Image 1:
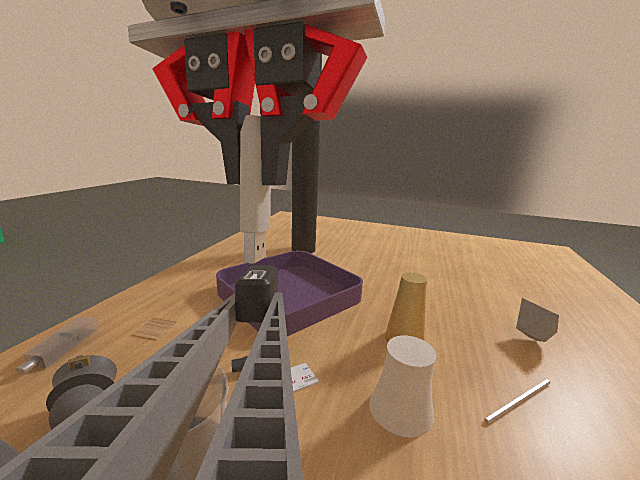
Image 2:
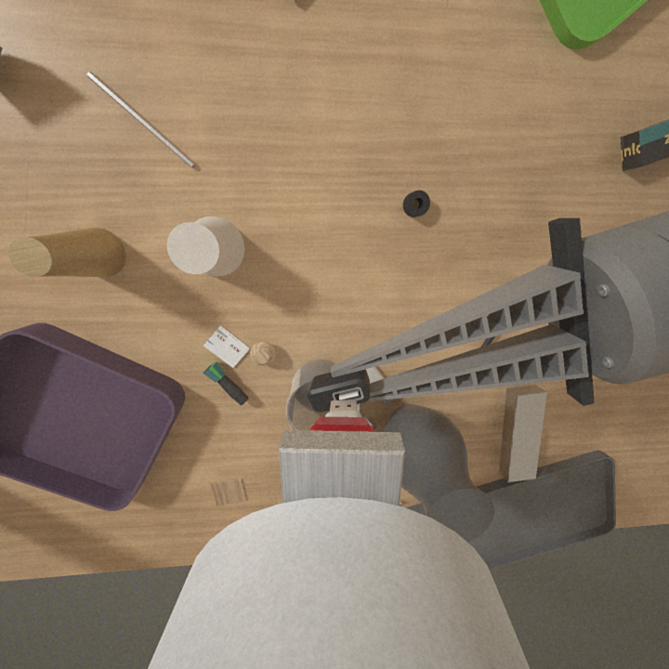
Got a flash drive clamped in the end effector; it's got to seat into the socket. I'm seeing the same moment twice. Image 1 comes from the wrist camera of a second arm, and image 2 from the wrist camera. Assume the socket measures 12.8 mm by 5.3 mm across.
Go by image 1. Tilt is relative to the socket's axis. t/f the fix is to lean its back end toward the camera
false

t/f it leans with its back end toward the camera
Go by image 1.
true

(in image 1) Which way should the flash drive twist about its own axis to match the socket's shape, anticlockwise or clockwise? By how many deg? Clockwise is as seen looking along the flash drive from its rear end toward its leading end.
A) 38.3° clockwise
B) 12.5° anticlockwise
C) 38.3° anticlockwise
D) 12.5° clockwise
B

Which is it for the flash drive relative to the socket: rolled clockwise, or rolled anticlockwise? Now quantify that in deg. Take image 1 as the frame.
12.5° clockwise

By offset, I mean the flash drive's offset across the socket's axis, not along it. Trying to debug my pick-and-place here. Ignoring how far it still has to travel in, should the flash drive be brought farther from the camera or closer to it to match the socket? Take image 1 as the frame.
Closer

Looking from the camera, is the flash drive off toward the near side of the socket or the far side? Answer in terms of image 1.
Far side
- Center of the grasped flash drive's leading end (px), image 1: [255, 259]
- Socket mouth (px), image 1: [255, 274]
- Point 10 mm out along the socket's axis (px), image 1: [255, 249]
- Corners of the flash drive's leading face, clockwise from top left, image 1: [243, 262], [255, 256], [265, 257], [254, 264]
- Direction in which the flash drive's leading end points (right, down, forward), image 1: [-0.05, 0.98, 0.20]
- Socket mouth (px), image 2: [347, 395]
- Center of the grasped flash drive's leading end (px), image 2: [344, 403]
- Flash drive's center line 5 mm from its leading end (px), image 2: [343, 409]
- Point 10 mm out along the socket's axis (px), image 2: [346, 407]
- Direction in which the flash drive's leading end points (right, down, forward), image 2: [0.06, -0.32, 0.95]
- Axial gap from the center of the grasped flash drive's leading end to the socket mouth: 5.7 mm
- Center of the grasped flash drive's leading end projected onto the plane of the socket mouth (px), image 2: [344, 397]
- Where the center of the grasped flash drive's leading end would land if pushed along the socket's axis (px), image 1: [255, 273]

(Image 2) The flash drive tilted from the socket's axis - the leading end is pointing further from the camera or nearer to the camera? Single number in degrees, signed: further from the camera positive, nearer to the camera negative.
3.1

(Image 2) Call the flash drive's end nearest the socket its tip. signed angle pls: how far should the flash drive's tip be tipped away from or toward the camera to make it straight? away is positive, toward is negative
-3.1°
